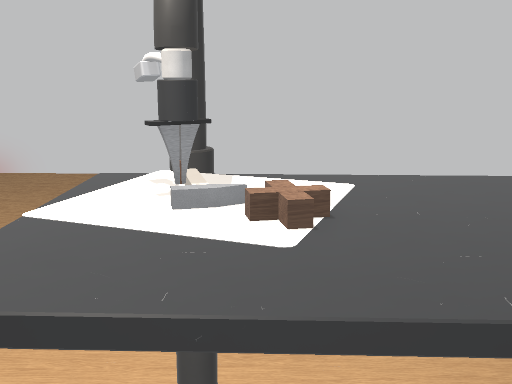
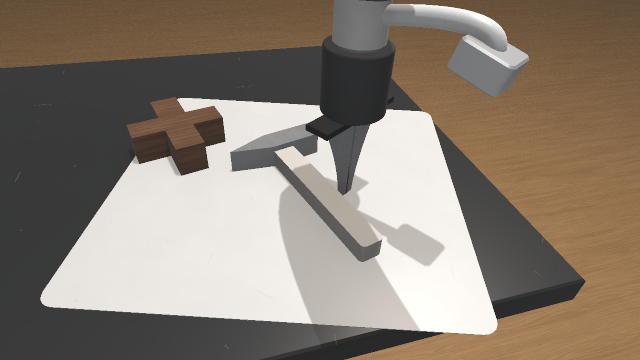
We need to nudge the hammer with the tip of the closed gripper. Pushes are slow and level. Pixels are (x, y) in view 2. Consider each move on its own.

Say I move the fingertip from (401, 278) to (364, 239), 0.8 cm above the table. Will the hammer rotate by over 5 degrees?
No

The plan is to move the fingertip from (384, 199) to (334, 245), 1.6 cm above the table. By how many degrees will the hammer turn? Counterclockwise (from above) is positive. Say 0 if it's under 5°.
-17

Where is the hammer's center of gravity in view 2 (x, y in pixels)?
(284, 151)
